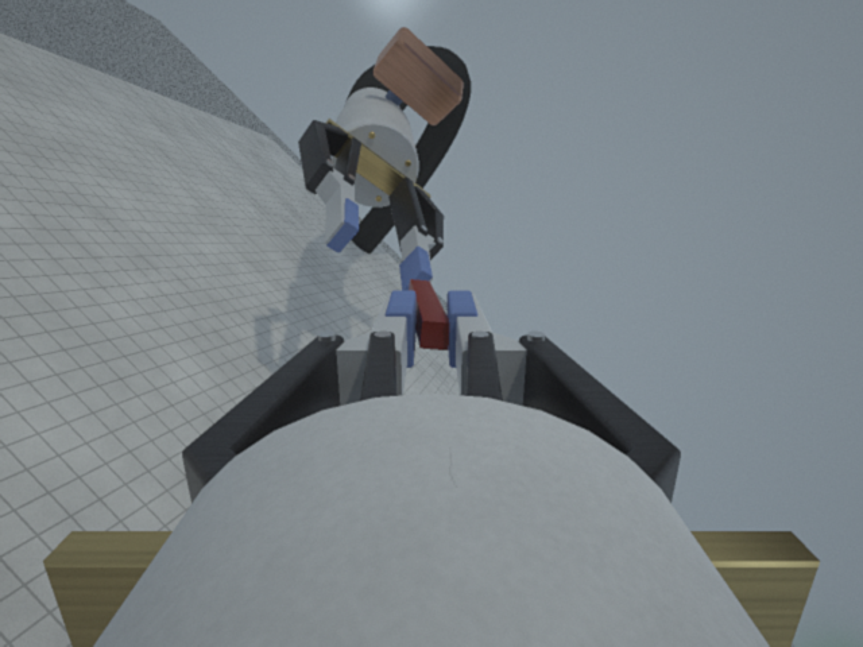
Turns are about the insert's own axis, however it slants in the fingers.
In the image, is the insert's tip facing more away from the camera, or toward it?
Away
